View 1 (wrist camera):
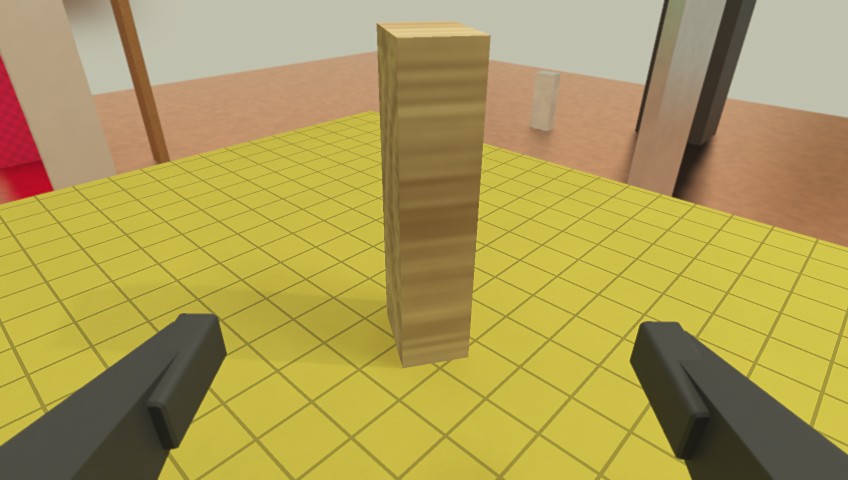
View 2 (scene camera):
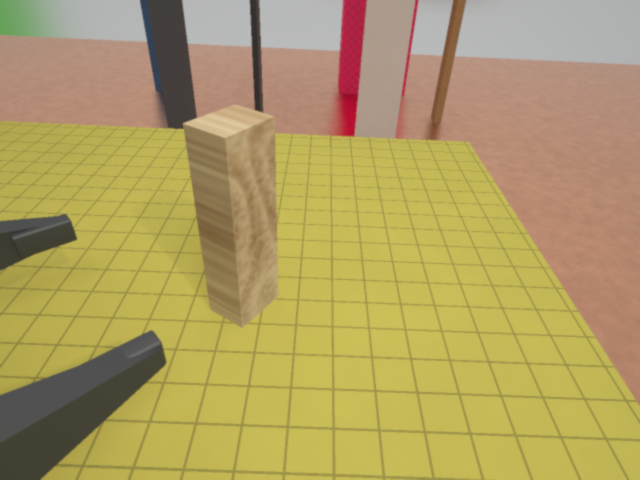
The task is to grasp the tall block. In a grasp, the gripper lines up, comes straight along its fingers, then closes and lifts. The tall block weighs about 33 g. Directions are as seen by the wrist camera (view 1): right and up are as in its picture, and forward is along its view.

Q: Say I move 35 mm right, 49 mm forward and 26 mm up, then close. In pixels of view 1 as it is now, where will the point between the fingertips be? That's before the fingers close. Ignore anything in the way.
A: (547, 214)

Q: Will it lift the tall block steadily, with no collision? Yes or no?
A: No
